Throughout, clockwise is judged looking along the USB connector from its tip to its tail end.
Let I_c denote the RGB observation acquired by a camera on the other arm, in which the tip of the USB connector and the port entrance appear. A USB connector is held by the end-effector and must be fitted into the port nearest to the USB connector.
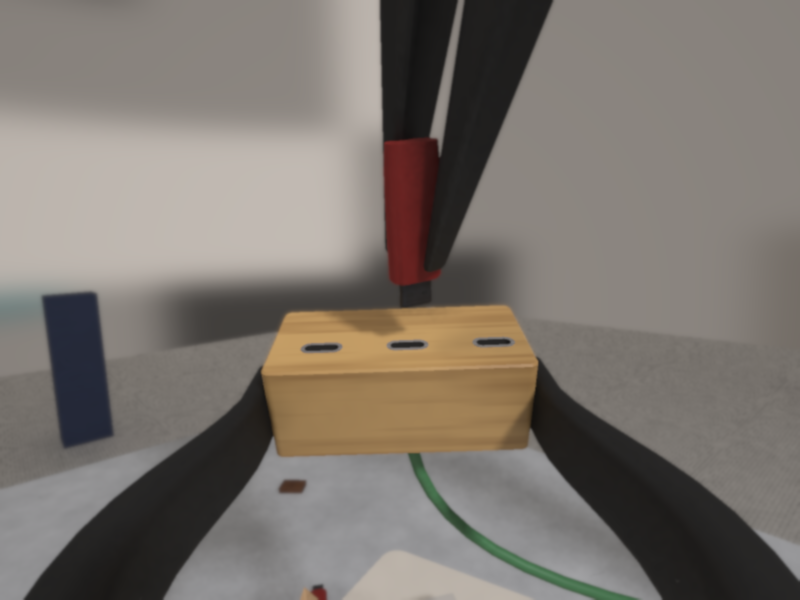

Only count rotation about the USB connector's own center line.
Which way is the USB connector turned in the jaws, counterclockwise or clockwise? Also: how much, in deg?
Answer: counterclockwise, 26°
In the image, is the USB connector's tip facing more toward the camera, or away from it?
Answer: away
